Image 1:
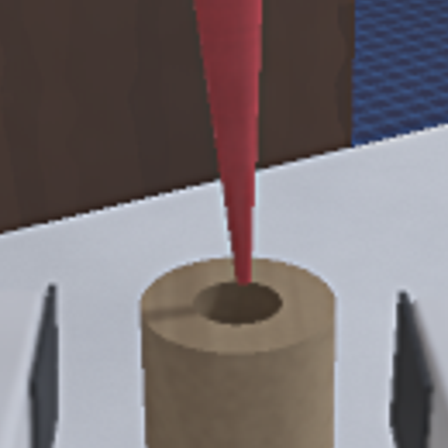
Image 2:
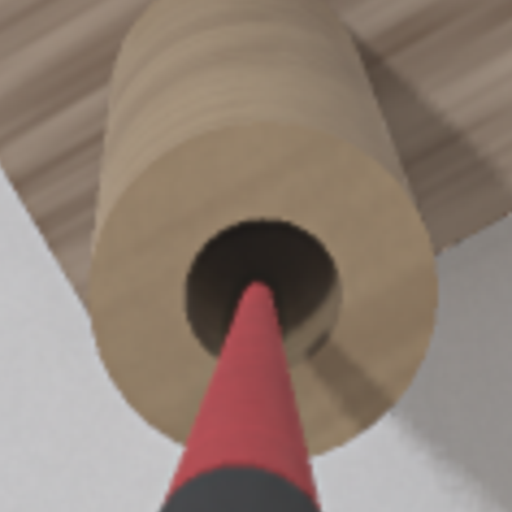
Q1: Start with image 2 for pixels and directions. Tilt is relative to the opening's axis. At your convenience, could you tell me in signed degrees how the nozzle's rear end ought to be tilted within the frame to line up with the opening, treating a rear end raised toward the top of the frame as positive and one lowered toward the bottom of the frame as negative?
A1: +4°
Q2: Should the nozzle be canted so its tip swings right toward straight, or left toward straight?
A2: Left
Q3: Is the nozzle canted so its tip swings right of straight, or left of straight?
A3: Right
